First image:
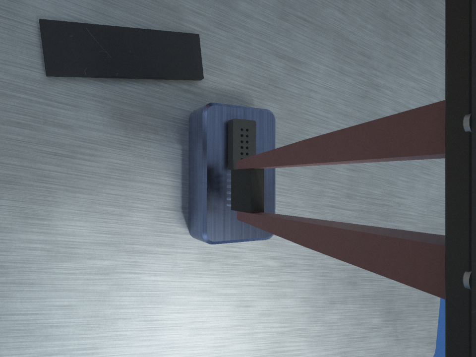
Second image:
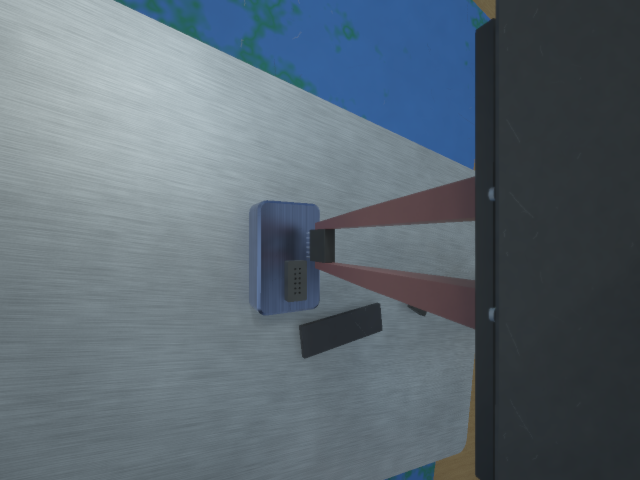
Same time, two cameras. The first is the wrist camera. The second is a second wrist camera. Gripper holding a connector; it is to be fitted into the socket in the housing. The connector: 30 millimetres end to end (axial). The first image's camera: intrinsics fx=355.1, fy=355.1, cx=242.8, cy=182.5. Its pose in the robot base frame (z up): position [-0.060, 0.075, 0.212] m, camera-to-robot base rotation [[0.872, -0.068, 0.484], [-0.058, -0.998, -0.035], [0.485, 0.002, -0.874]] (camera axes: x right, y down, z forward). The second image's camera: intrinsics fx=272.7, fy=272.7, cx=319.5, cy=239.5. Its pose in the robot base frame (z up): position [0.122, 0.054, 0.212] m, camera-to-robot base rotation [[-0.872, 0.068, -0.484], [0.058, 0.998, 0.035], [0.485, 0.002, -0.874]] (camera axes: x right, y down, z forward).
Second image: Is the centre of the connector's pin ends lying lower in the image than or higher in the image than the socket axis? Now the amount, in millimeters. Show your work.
Tip at [309, 245], socket at [297, 281]
Gap along the axis ≈ 0.2 mm
Pushed straight in, it lands at [309, 245]
Its miss has a component of 37.5 px toward the top of the picture
Scale that way ≈ 1.37 px/mm
Offset = 37.5 / 1.37 = 27.4 mm
=> 27.4 mm higher
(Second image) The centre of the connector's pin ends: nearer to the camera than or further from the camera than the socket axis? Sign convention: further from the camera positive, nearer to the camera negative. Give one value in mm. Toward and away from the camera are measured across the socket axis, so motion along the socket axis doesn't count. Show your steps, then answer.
The second image: tip at [309, 245], socket at [297, 281]
The first image: tip at [230, 189], socket at [244, 144]
Let g be the gap along the axis, d the offset away from the second image's camera, and s the offset downward in the second image
s ≈ -27.4 mm
In the second image it looks -0.2 mm out along the axis: 0.43 g + 0.89 d + 0.14 s = -0.2
In the first image it looks -12.7 mm out along the axis: 0.5 g - 0.8 d + 0.35 s = -12.7
Solving: g = 0.2 mm, d = 4.0 mm
=> 4.0
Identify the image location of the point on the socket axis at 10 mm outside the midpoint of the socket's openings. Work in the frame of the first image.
[253, 143]
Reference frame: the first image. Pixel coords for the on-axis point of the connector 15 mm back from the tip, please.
[243, 190]
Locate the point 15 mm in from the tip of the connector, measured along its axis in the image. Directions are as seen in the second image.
[319, 245]
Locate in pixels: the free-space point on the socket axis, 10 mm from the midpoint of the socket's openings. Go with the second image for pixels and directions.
[303, 283]
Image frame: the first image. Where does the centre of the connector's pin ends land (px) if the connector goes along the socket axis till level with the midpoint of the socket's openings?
[230, 189]
